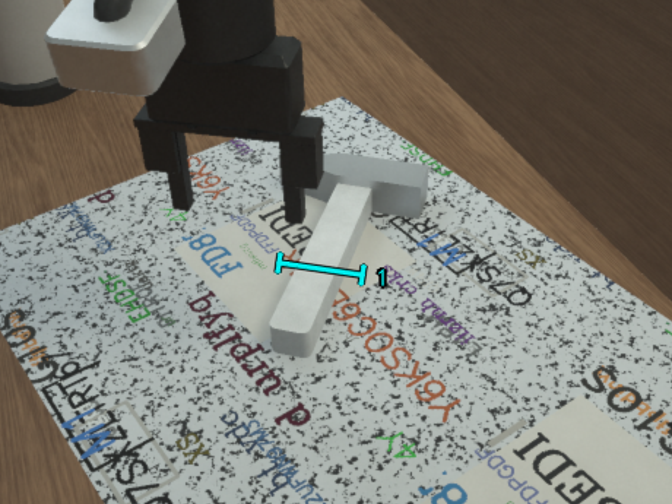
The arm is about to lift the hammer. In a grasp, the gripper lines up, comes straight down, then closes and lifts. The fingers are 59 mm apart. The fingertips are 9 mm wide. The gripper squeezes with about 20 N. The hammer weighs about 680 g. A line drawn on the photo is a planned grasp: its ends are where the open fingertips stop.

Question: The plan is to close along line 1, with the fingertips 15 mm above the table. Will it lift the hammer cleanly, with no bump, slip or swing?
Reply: No.
